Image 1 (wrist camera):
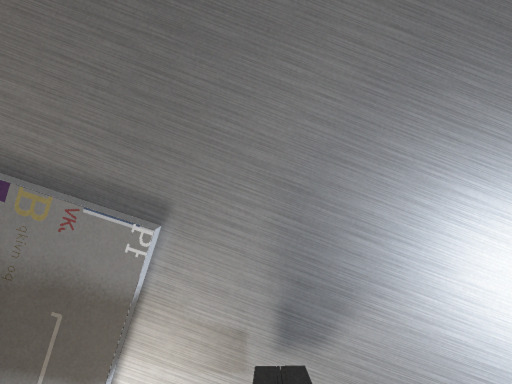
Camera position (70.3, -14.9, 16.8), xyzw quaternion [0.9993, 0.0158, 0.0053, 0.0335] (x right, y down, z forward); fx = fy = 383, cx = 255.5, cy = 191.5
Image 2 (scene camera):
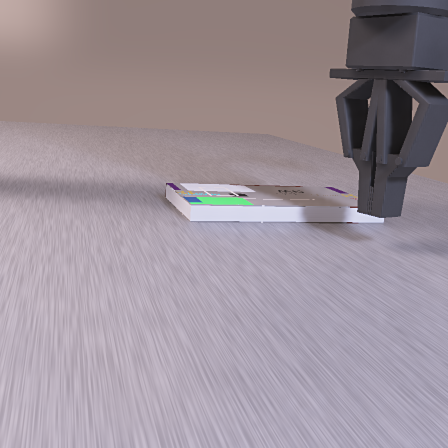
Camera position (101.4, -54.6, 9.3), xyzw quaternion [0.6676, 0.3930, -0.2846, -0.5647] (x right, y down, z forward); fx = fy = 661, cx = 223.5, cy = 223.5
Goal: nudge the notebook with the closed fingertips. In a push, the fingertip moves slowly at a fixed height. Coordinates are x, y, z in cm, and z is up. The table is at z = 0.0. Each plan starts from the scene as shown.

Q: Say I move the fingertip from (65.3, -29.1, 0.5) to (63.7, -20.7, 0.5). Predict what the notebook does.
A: It slides, and turns counterclockwise by about 15° (seen from above).

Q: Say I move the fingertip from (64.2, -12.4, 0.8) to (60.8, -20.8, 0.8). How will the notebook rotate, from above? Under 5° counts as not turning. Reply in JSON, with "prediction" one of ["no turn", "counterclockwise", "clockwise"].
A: {"prediction": "no turn"}

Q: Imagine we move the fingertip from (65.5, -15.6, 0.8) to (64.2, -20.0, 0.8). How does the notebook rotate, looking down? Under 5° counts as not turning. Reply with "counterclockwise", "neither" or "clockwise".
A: clockwise

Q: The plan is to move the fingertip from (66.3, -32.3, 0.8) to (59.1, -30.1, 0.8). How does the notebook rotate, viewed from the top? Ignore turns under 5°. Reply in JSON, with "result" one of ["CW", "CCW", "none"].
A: {"result": "CW"}

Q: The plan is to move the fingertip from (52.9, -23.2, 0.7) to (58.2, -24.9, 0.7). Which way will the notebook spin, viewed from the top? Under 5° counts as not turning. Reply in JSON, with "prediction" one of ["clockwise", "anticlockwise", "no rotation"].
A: {"prediction": "anticlockwise"}

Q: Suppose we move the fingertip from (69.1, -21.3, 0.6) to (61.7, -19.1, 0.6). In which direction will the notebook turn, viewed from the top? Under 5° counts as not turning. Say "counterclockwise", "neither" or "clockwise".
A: counterclockwise

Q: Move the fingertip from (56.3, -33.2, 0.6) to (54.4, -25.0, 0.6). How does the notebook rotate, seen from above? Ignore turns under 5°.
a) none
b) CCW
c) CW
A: c

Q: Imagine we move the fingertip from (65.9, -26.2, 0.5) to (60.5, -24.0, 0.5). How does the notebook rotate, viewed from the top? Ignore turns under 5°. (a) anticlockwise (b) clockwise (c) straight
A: c

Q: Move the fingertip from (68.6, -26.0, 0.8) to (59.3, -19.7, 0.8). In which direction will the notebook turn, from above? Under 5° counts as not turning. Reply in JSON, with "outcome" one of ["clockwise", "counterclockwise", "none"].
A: {"outcome": "counterclockwise"}

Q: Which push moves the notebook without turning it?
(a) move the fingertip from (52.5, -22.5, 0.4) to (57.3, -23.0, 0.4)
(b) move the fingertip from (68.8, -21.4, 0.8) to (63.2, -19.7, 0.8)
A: (a)
